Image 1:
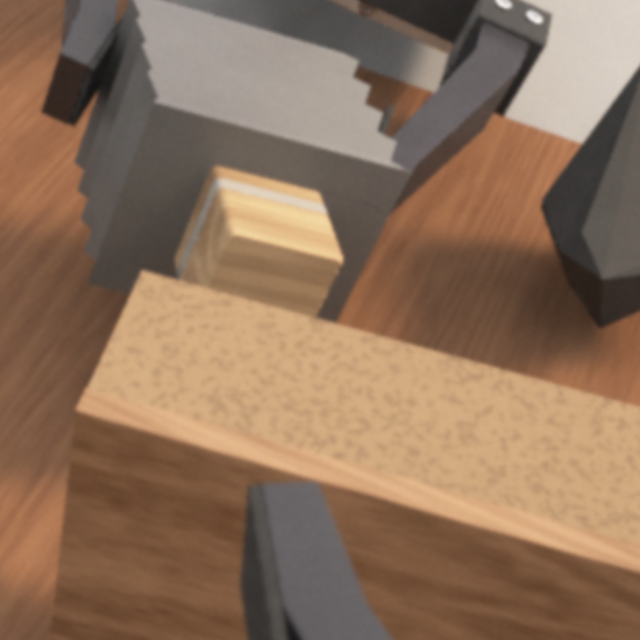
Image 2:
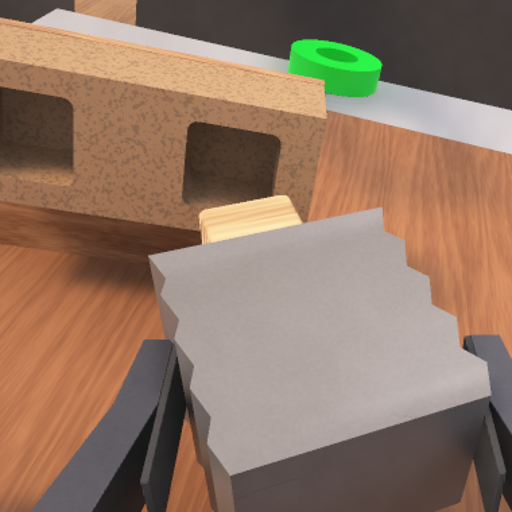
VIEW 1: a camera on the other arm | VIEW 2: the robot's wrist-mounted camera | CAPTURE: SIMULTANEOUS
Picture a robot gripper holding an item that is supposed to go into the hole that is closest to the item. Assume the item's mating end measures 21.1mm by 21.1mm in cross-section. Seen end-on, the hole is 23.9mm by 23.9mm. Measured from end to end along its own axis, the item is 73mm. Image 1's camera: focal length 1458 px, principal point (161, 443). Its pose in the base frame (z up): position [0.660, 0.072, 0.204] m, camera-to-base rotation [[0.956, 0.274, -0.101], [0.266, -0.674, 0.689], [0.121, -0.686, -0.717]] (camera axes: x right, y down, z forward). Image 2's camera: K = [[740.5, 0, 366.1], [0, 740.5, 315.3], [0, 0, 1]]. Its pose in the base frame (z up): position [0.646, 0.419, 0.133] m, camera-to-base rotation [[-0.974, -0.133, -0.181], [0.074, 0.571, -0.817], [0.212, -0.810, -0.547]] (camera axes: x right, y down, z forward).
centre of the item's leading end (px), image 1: (265, 296)
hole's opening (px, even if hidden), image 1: (267, 402)
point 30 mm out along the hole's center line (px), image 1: (305, 285)
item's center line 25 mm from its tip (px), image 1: (244, 219)
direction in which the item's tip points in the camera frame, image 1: [0.10, 0.64, -0.76]
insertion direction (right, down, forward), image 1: [-0.27, 0.67, -0.69]
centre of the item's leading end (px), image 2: (246, 236)
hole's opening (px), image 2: (230, 171)
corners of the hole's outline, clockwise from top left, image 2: (188, 119), (282, 136), (269, 218), (181, 204)
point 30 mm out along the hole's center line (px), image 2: (220, 224)
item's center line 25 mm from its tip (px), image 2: (278, 307)
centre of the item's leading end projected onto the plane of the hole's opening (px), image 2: (252, 185)
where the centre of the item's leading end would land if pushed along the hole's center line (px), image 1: (226, 405)
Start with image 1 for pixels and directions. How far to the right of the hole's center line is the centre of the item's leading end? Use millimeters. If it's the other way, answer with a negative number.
-6
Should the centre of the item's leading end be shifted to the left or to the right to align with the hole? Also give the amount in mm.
6 mm right
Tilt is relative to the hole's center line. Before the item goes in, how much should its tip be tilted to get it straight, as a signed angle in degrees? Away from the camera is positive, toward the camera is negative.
+9.2°
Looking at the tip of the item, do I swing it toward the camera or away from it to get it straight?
Away
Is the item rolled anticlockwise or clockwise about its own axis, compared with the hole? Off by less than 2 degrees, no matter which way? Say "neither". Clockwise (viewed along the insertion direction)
anticlockwise
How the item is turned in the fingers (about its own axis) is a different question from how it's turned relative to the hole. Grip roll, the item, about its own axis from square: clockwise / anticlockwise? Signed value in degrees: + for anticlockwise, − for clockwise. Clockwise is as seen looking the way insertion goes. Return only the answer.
-1.6
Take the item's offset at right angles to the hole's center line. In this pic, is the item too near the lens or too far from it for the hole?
Too far
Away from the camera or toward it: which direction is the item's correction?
Toward the camera.
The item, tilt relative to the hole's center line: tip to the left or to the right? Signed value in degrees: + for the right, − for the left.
19.7
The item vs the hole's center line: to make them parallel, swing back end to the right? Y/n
yes
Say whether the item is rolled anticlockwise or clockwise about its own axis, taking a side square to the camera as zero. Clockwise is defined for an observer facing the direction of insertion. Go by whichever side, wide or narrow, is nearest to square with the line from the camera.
anticlockwise
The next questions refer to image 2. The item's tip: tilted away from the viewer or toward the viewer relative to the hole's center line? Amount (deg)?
7.2 degrees toward
